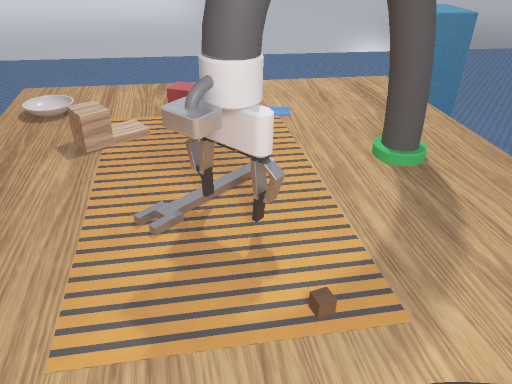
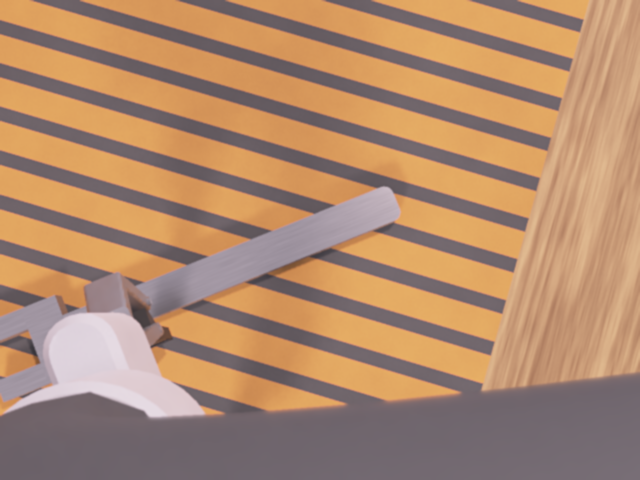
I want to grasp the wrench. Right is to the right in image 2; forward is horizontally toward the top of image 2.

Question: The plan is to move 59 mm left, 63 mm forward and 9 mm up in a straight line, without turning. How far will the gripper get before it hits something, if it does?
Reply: All the way
